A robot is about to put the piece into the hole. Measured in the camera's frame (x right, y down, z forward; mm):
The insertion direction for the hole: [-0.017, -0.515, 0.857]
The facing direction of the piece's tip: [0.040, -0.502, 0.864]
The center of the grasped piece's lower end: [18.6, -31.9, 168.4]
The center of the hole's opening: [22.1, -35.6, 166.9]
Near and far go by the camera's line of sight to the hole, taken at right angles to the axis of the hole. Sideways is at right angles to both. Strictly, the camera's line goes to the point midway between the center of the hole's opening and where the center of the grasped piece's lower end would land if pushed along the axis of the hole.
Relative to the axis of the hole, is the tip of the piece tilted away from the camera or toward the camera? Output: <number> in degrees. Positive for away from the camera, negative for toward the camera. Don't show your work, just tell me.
+2
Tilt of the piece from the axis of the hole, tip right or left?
Right
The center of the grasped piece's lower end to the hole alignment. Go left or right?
Right
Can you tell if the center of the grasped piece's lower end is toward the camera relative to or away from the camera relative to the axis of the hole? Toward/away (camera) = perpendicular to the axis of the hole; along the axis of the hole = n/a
Away
